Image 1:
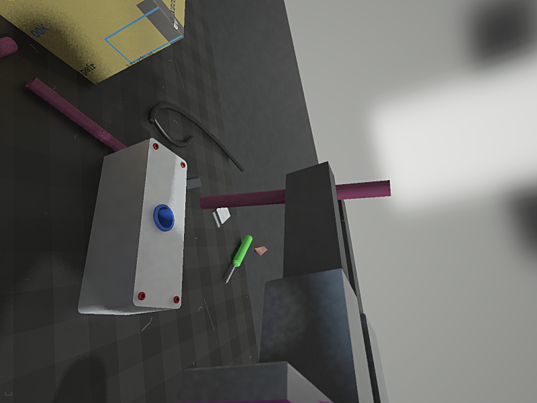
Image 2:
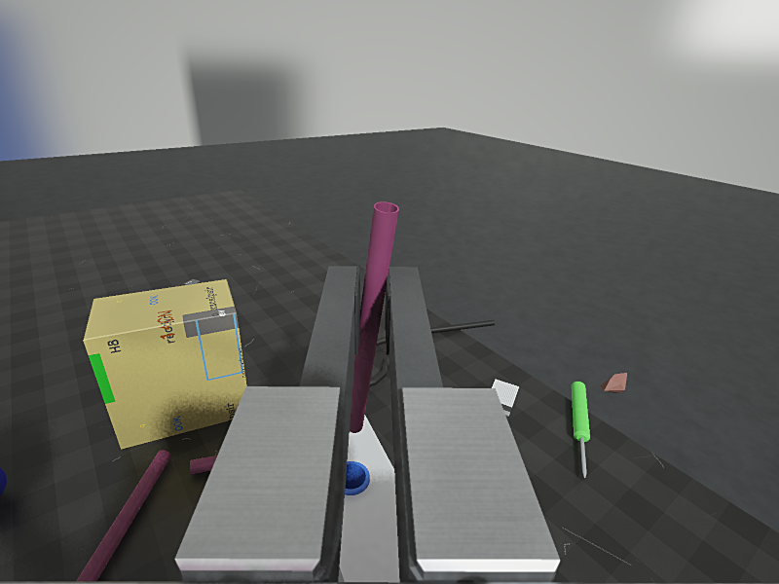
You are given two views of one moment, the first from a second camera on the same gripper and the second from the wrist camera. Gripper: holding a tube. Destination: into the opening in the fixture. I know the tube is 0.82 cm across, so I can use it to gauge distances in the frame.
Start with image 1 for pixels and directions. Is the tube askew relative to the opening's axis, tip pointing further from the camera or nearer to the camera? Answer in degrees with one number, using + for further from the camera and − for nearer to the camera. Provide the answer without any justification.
3

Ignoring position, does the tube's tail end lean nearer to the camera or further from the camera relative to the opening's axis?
nearer

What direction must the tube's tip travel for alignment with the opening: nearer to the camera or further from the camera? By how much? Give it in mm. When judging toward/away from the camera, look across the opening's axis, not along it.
5.2 mm nearer

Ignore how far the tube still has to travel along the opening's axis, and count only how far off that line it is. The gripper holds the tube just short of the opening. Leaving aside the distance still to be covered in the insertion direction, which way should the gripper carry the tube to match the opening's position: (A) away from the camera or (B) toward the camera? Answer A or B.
B

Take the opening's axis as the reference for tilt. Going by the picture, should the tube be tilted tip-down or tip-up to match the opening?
tip-down

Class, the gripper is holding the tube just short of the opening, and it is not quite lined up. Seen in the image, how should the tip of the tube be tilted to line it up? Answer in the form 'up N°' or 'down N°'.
down 9°

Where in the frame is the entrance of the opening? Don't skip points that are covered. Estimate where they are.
(165, 217)

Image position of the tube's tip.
(203, 203)

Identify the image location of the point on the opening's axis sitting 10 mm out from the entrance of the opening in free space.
(177, 214)

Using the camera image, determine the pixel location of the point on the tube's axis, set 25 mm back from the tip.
(236, 200)

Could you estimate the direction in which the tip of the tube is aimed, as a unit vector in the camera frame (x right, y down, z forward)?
[-0.91, 0.07, 0.40]

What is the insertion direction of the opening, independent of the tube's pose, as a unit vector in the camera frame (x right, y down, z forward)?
[-0.90, 0.23, 0.37]

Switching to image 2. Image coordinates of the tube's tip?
(354, 425)

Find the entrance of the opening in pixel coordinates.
(351, 476)

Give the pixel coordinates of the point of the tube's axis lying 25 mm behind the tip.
(359, 390)

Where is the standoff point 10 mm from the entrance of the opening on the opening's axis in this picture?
(351, 462)

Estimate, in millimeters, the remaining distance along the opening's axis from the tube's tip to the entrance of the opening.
28.0 mm

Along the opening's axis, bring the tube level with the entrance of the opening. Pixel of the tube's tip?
(353, 466)

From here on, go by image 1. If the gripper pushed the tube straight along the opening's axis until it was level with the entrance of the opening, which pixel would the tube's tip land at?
(169, 212)

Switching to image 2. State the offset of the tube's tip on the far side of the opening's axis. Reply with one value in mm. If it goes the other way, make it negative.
5.7

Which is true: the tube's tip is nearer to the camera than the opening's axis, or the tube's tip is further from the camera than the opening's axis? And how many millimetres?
5.7 mm further

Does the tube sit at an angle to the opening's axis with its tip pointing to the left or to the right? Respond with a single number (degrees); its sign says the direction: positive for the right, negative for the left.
-5
